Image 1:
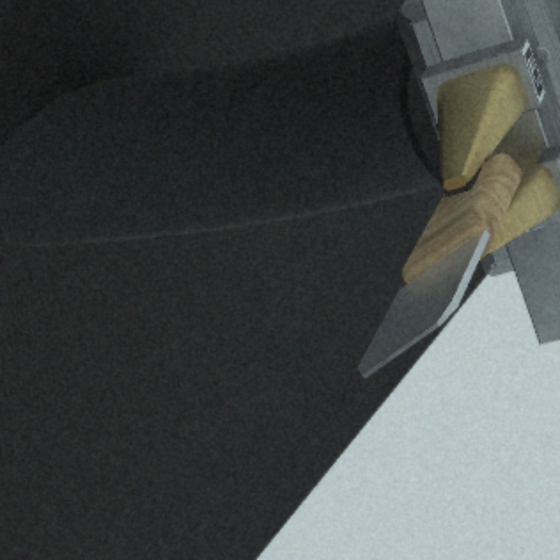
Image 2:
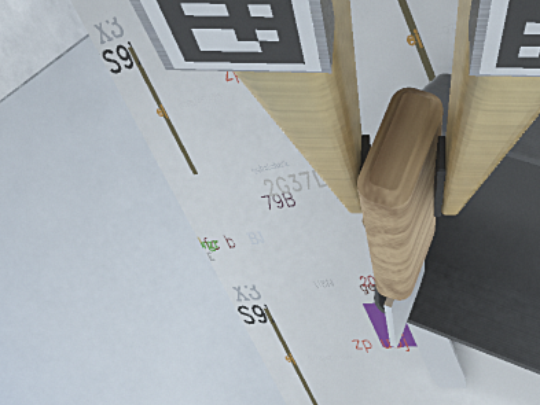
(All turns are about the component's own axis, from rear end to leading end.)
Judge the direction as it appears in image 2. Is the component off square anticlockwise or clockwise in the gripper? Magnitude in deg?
Clockwise, 19°
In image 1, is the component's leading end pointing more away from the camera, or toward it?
Toward
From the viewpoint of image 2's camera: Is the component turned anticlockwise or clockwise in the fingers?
Clockwise
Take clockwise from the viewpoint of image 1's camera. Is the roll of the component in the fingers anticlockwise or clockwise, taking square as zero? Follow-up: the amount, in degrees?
Anticlockwise, 19°
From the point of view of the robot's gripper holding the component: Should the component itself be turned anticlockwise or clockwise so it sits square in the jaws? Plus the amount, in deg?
Anticlockwise, 19°
